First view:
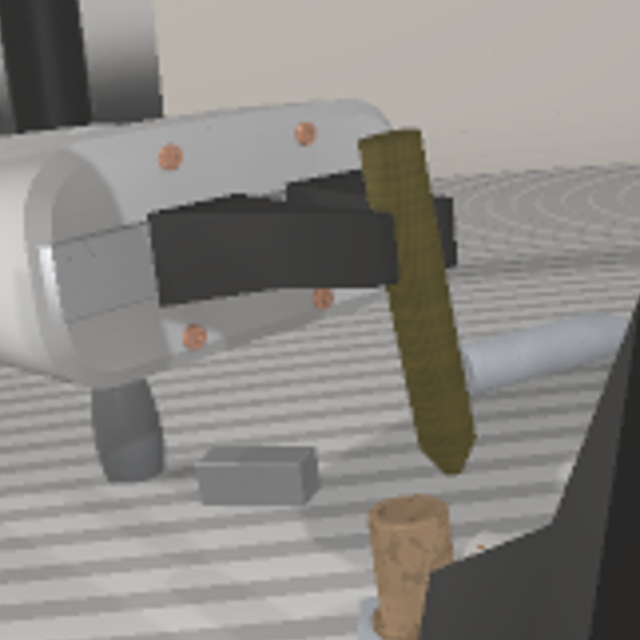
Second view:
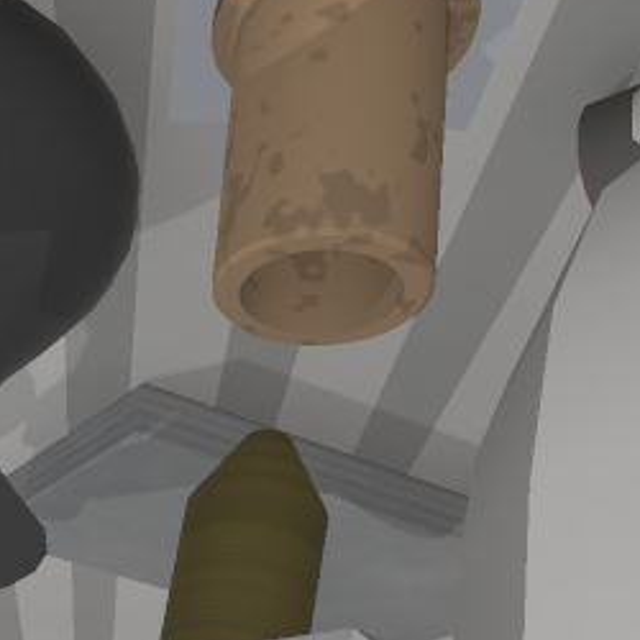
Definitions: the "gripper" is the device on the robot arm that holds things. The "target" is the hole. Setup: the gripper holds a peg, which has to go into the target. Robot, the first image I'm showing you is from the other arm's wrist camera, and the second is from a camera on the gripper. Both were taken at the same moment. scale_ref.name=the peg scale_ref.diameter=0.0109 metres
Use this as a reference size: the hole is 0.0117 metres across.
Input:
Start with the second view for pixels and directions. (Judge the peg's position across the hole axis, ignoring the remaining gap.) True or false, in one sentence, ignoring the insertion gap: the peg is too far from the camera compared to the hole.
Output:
True, it is too far from the camera.
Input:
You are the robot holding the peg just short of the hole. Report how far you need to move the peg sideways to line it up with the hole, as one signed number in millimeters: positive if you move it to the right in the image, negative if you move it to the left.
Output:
+2.9 mm
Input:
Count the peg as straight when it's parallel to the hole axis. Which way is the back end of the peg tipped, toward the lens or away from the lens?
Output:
Toward the lens
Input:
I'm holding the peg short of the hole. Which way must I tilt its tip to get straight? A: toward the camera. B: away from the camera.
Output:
A
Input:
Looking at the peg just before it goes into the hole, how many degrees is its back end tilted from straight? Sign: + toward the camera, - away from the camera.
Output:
+5.8°
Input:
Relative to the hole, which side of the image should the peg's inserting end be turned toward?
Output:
Left
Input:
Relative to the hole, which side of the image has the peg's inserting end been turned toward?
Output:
Right
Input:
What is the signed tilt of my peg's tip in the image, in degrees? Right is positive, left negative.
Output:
4.2°
